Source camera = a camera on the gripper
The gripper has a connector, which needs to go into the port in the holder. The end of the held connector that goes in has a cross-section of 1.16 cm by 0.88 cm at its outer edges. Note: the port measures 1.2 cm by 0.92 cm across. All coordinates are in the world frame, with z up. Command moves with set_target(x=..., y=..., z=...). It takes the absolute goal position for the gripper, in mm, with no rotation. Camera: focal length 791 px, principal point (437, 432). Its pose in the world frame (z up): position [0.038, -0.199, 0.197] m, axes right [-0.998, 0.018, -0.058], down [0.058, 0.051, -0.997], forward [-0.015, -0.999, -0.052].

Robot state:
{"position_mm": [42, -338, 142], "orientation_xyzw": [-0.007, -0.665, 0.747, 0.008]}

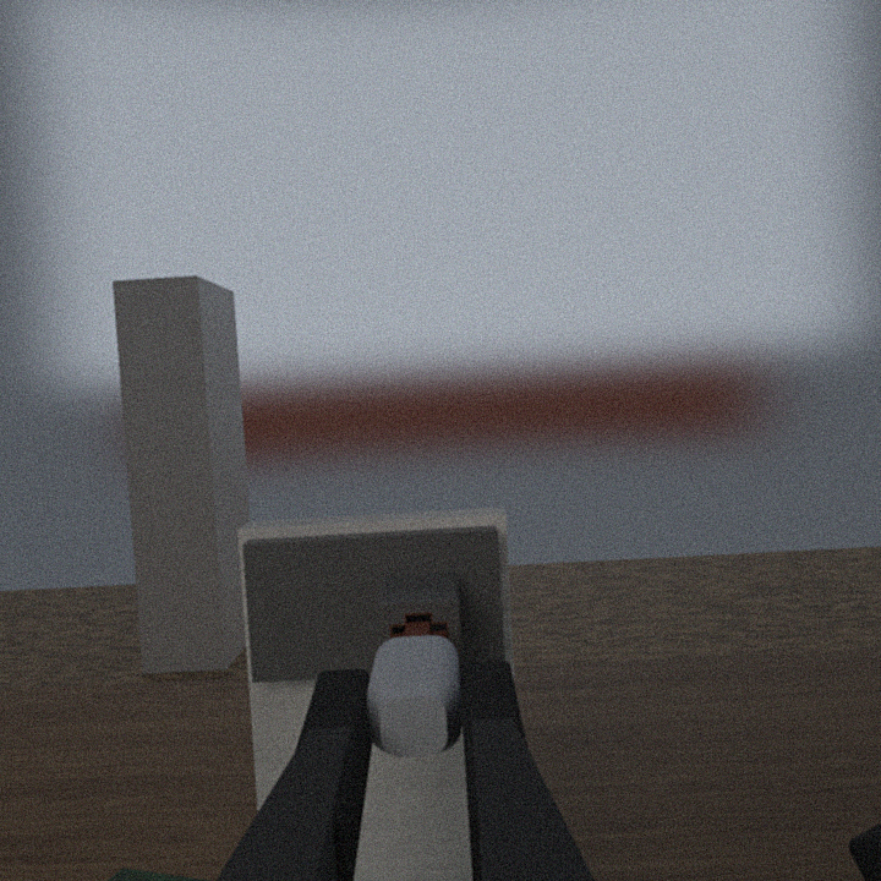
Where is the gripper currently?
[42, -338, 142]

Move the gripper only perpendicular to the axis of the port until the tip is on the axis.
set_target(x=42, y=-338, z=142)
